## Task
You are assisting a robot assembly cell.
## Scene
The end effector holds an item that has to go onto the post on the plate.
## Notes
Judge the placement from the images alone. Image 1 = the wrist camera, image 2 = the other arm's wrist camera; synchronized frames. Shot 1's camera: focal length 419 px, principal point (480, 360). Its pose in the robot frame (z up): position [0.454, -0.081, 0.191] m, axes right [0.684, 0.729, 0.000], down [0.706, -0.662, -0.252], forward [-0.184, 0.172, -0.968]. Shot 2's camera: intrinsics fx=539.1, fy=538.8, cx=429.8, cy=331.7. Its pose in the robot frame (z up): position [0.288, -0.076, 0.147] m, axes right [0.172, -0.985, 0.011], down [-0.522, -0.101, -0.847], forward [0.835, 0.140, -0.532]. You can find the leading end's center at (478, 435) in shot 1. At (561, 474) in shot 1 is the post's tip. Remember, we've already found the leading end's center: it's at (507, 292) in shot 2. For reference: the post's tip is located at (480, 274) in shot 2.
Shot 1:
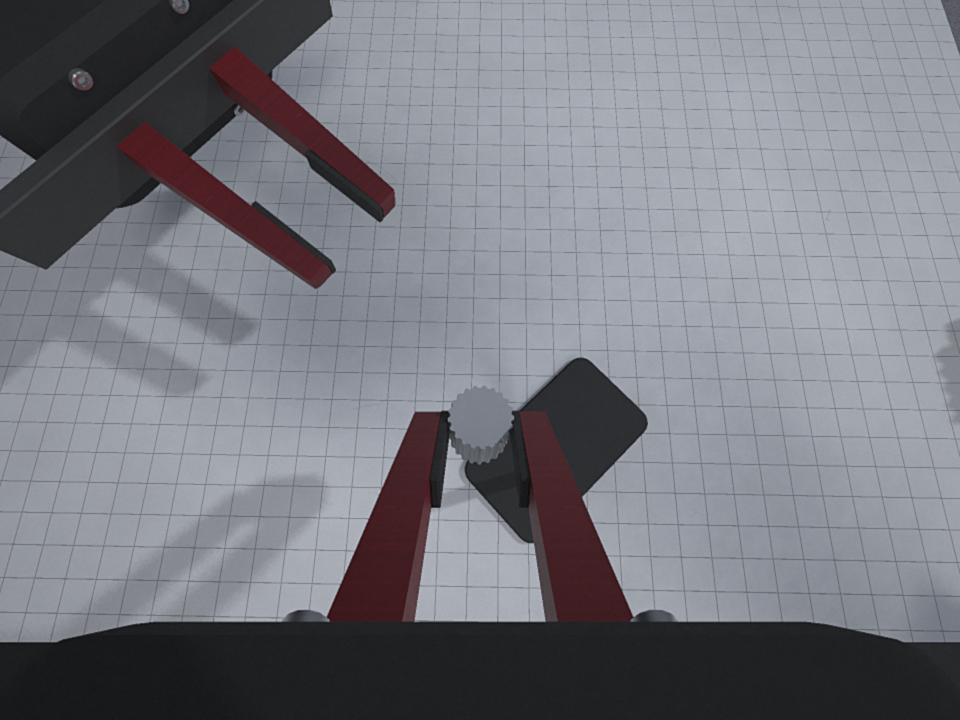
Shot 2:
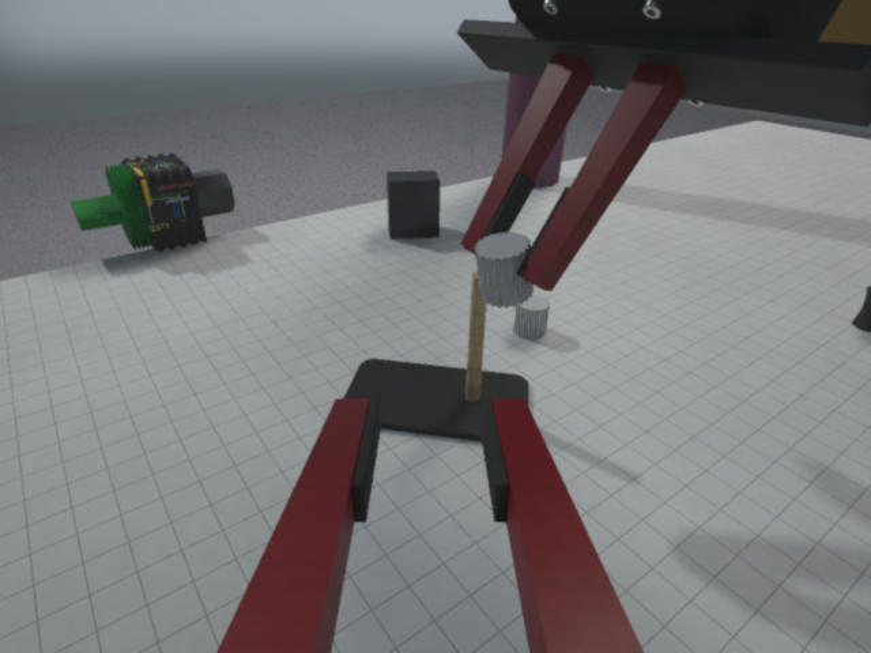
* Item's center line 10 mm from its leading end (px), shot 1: (479, 425)
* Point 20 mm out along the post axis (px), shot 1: (575, 475)
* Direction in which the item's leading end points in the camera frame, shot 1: [-0.04, 0.44, 0.90]
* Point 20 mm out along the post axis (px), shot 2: (484, 224)
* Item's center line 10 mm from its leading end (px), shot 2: (504, 266)
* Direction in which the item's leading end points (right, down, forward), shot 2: [0.17, 0.79, 0.59]
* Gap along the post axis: 6.7 mm
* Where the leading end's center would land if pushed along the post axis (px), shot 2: (505, 310)
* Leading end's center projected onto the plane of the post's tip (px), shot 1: (478, 436)

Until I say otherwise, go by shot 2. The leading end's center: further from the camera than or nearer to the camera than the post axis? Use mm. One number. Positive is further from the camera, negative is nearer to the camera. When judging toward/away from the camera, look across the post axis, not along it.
-25.9

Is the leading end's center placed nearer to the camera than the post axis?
Yes

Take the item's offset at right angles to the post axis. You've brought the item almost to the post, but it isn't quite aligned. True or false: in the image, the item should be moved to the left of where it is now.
True

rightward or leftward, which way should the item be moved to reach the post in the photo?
leftward

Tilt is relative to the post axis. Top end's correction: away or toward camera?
away

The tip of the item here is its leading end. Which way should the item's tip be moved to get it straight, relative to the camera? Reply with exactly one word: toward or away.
toward

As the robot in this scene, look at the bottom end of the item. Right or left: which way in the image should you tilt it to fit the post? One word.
left

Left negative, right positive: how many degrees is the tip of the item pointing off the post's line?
10°

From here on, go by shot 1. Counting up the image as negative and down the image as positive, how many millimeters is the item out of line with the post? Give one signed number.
-11.3 mm
